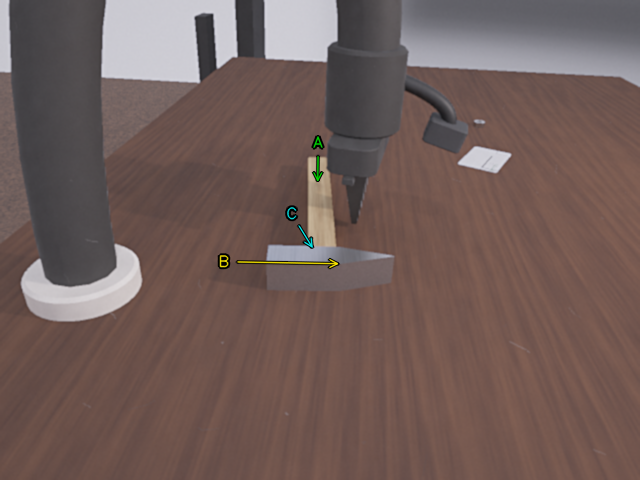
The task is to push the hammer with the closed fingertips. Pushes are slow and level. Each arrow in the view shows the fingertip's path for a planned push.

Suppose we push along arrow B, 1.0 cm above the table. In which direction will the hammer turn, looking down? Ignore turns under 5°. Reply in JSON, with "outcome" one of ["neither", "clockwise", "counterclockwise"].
{"outcome": "counterclockwise"}
